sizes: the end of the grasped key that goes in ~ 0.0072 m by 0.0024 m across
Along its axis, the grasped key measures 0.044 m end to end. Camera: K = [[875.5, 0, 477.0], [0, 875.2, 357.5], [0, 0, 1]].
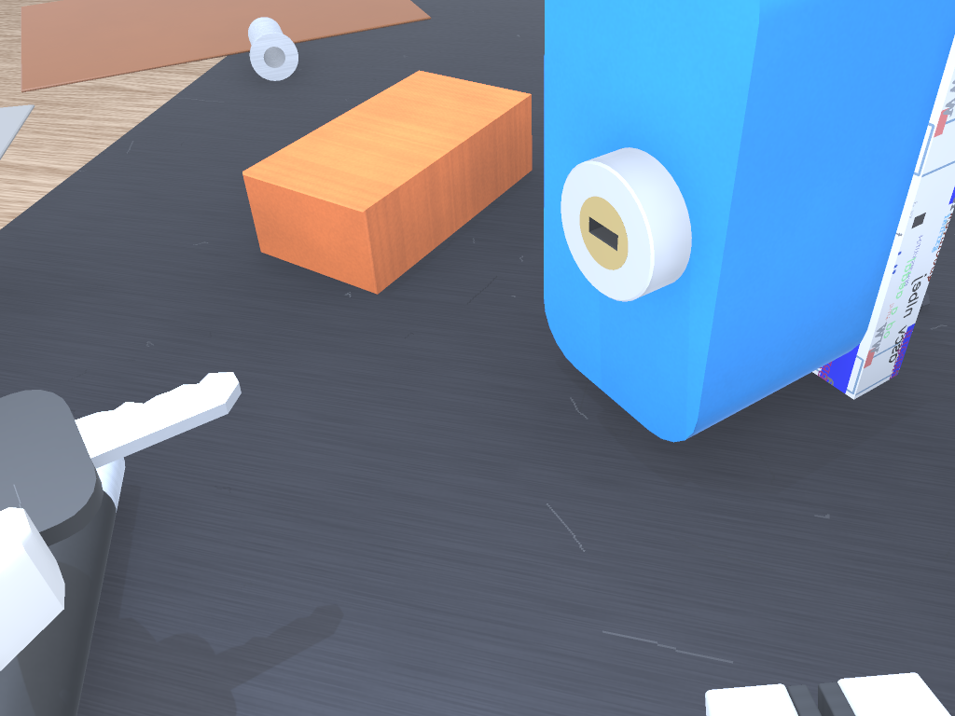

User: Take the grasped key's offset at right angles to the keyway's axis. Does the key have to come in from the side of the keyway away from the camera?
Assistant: No
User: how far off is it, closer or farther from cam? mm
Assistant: closer, 0.6 mm
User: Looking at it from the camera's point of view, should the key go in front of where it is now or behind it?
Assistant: behind
